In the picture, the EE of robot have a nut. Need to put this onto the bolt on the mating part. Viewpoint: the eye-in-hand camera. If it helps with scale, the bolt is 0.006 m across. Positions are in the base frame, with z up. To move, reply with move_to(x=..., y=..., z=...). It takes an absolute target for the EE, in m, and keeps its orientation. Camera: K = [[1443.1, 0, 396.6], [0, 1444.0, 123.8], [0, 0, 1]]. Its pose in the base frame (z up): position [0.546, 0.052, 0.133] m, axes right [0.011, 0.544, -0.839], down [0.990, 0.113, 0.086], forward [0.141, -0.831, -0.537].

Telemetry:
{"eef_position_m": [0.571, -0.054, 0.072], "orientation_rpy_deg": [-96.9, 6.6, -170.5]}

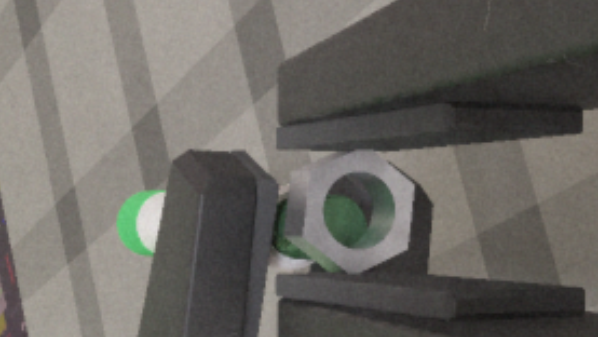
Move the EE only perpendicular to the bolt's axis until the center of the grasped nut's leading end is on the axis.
move_to(x=0.573, y=-0.054, z=0.072)
